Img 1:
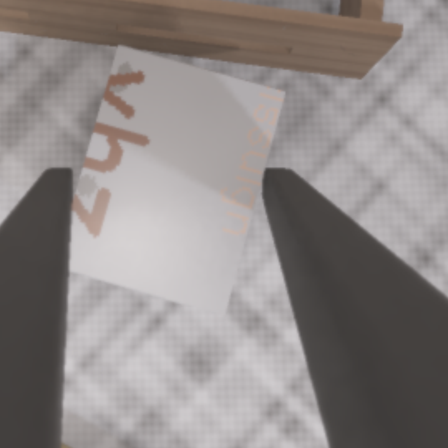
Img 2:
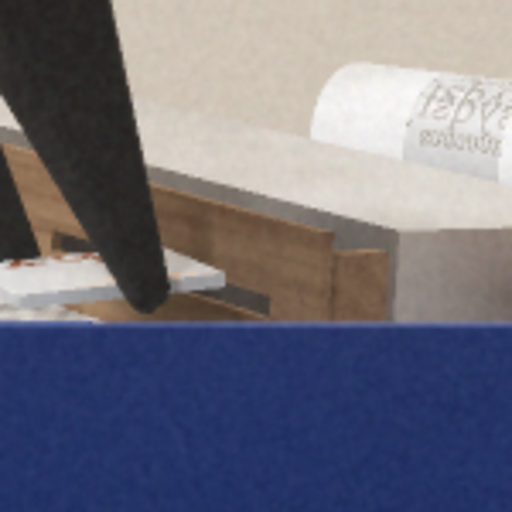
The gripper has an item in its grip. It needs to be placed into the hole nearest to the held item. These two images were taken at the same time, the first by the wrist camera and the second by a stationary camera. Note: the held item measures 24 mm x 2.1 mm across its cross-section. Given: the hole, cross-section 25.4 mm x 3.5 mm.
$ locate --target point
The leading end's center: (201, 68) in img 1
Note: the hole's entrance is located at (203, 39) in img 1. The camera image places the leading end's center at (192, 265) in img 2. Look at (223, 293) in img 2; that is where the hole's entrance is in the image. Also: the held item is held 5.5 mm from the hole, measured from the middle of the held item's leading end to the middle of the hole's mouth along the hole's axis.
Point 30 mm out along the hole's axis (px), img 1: (177, 245)
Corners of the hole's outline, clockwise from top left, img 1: (116, 24), (293, 47), (289, 54), (116, 31)
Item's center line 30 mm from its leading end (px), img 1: (142, 277)
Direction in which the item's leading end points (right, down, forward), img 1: [0.28, -0.96, 0.10]
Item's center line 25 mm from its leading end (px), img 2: (34, 282)
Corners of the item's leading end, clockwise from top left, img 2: (160, 245), (226, 272), (226, 286), (160, 258)
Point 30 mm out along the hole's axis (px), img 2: (46, 299)
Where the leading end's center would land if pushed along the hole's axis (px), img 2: (224, 264)
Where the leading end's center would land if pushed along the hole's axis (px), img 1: (206, 30)

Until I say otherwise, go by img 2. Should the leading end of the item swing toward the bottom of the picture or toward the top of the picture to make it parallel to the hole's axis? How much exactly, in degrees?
Down, 4 deg

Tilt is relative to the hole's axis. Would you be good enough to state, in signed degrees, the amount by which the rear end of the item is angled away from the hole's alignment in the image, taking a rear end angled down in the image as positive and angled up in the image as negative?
+4°

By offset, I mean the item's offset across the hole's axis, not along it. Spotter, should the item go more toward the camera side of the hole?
No

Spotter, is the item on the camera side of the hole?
Yes

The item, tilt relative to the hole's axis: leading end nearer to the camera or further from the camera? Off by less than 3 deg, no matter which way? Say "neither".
Nearer

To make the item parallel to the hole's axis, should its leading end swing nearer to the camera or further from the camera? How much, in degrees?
Further, 9 deg

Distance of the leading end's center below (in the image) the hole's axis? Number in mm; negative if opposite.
-4.3
